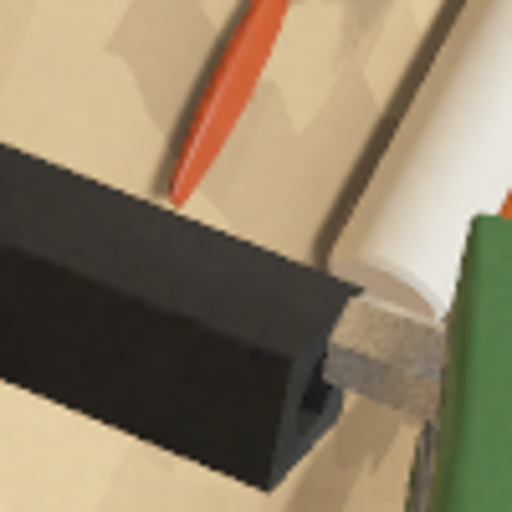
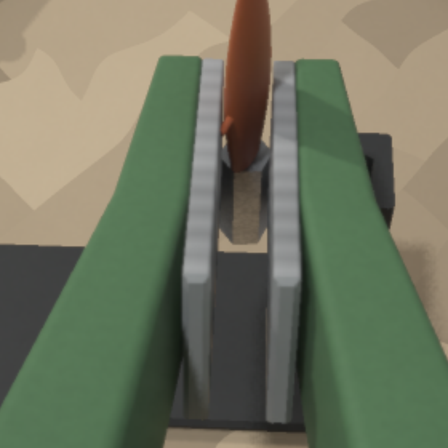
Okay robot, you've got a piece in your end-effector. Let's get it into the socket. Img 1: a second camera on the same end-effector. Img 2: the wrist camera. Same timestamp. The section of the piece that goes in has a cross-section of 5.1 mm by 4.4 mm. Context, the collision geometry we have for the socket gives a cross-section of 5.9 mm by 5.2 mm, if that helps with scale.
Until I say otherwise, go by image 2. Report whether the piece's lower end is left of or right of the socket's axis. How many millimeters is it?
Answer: left, 10.7 mm
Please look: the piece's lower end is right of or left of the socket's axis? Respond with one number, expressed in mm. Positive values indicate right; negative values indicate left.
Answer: -10.7
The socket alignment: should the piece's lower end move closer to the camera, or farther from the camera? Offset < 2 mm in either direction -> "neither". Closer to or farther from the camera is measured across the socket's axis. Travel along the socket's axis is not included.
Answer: farther
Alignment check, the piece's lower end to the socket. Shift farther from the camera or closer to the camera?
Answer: farther
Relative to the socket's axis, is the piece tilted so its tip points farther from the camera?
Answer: no
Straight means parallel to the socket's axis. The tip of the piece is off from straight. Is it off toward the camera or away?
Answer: toward
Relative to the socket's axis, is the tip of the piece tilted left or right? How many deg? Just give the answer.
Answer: 0°
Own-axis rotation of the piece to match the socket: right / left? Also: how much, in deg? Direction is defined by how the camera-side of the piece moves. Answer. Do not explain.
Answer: right, 24°
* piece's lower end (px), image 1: (343, 336)
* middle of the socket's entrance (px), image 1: (318, 390)
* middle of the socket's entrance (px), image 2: (350, 168)
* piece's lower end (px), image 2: (243, 227)
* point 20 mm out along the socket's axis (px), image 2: (369, 47)
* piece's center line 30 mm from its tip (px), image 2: (249, 18)
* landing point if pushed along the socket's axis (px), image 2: (242, 251)
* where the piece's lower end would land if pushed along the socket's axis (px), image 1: (261, 303)
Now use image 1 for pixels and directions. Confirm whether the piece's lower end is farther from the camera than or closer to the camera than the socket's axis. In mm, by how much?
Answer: closer, 15.8 mm
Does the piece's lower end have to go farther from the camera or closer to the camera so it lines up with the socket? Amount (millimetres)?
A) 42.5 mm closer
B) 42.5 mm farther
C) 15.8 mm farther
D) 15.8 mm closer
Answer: C
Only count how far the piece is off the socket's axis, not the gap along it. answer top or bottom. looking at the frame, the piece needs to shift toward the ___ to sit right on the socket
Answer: bottom
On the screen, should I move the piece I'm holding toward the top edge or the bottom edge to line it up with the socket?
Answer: bottom
